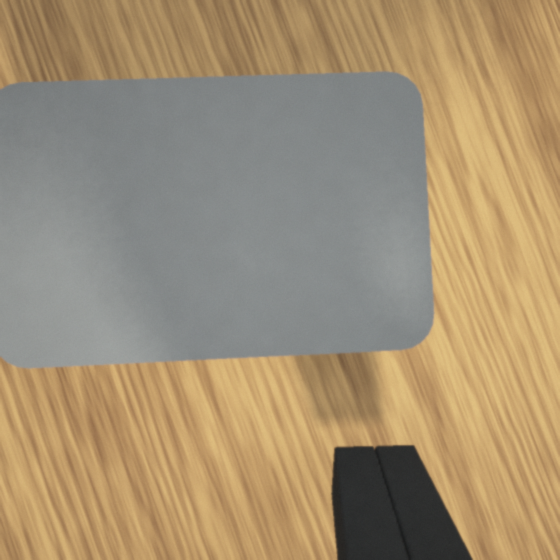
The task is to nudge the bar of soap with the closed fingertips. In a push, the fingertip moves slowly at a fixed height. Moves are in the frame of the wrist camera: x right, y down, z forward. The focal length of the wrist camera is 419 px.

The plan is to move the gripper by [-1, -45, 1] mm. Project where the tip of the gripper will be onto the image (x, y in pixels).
[366, 274]

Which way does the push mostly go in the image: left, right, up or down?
up

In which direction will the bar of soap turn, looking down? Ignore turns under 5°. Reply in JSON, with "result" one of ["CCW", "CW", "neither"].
{"result": "CCW"}

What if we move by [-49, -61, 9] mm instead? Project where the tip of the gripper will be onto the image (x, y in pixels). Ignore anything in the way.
[170, 210]
